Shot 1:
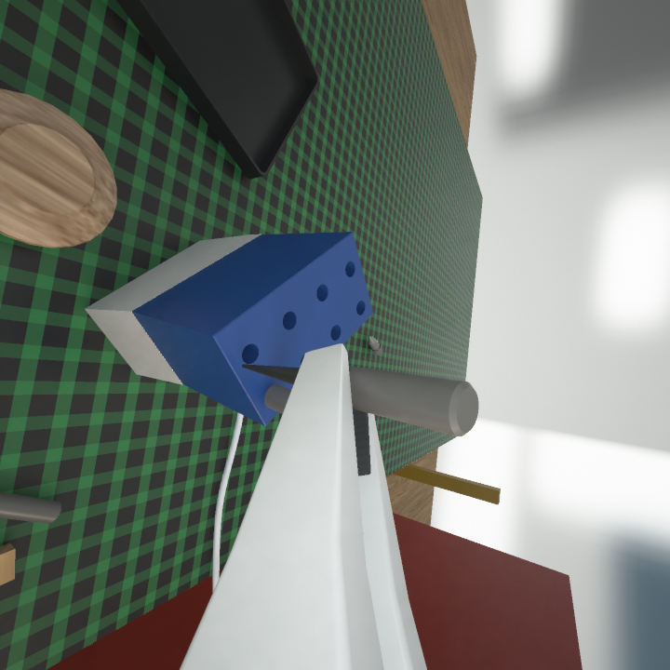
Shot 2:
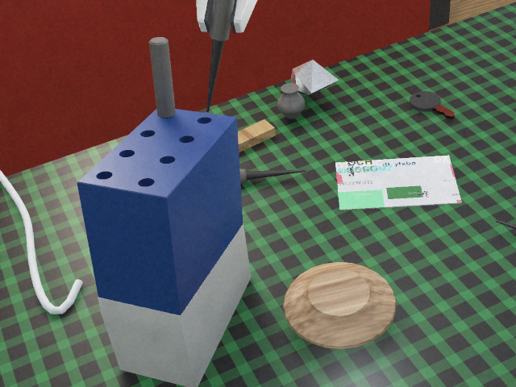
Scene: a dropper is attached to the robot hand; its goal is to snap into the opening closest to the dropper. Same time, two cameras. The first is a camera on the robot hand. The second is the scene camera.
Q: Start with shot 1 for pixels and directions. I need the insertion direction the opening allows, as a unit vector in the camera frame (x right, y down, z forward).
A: [-0.77, -0.16, 0.62]
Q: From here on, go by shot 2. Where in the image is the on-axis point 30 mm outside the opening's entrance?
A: (200, 71)
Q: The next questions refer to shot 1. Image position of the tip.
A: (243, 365)
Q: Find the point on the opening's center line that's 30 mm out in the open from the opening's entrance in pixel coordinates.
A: (303, 371)
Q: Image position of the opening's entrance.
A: (250, 353)
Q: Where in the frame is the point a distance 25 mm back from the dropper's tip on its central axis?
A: (278, 372)
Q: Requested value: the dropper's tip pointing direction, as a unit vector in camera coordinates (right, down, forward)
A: [-0.67, -0.02, 0.74]
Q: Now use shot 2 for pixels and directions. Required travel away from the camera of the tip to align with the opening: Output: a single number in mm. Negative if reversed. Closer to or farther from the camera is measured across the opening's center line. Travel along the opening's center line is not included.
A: -5.8
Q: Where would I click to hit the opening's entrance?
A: (204, 120)
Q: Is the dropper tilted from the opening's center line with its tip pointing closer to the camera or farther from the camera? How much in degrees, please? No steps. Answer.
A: 2.7 degrees farther
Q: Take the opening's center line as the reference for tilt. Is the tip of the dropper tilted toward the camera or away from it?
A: away
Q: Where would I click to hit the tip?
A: (207, 111)
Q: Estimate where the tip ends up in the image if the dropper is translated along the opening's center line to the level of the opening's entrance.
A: (207, 115)
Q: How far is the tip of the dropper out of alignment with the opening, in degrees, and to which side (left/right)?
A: 11.6 degrees, left
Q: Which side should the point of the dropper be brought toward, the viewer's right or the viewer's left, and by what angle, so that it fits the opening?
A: The viewer's right, 11.6°
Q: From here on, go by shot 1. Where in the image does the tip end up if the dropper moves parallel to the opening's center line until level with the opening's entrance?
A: (239, 364)
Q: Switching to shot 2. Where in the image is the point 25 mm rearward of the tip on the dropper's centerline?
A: (213, 72)
